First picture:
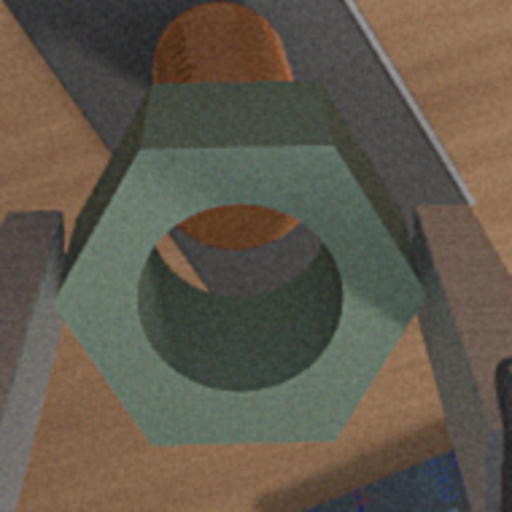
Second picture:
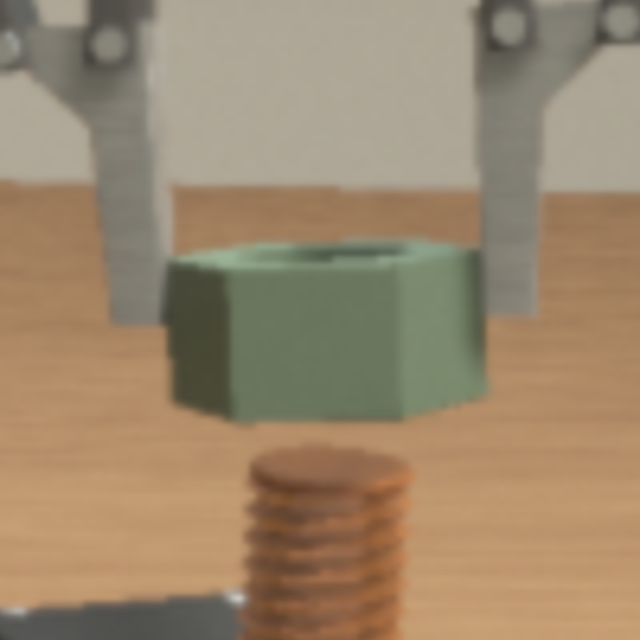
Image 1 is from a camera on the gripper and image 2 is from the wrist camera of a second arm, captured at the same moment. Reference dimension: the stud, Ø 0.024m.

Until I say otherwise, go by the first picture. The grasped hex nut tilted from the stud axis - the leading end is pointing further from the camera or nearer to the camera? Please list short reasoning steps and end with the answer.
If it were straight, the grasped hex nut would be seen about 32° from end-on
It's seen about 28° from end-on
Its tail end leans 32 - 28 = 4° nearer to the camera, so its leading end points further from the camera
So: Further

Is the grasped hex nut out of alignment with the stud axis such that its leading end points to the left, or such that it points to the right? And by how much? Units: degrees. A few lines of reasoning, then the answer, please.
Leading end at (239, 214)
20 mm back along its center line: (240, 297)
If it were straight, that would be at (253, 305)
The difference has a component of 12.2 px to the left
At about 8.44 px/mm, that's 12.2 / 8.44 = 1.4 mm
Its tail end leans asin(1.4 / 20) = 4° that way, so its leading end points to the right
So: Right, 4 deg
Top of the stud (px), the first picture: (239, 181)
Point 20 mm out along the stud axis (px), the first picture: (253, 262)
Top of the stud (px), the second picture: (330, 464)
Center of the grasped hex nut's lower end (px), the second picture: (328, 401)
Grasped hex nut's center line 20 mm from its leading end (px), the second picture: (323, 256)
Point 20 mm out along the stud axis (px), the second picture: (338, 321)
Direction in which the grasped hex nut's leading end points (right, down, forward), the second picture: [0.05, 1.00, 0.05]
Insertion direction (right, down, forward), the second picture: [0.00, 0.99, 0.13]
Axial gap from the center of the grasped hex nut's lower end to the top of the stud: 8.8 mm
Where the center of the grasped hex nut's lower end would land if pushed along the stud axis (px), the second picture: (324, 463)
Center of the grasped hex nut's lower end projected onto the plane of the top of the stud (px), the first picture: (233, 181)

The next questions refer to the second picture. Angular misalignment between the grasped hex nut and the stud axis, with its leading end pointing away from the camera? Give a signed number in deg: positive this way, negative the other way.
-4

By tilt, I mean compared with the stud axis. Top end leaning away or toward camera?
away
